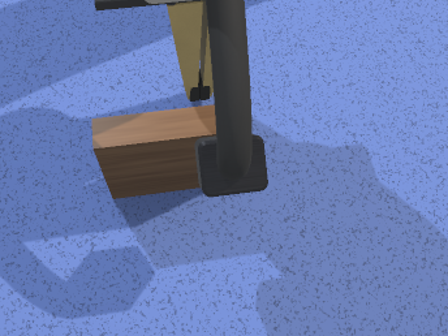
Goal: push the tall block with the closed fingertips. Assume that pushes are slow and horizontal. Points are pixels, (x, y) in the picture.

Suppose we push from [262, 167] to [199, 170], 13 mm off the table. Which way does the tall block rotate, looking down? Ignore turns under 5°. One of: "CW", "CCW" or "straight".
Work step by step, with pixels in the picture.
In the picture, it goes mostly left.
The center of mass is at [163, 155]. Projected to the push's height, it's at [165, 171].
The push's line passes through the center of mass.
Pushing left, through the center of mass, slides it with almost no turn.
Answer: straight
